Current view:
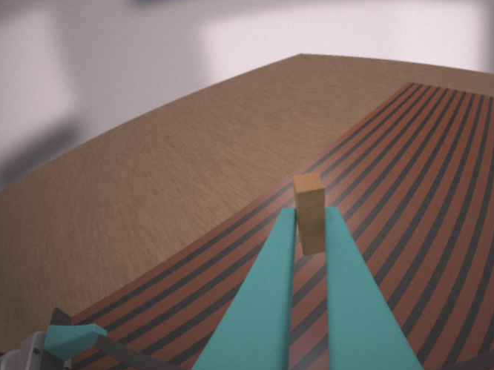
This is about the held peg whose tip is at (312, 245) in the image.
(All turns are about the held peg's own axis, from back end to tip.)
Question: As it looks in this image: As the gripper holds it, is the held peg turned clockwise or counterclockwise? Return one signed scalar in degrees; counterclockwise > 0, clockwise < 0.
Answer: 12.9
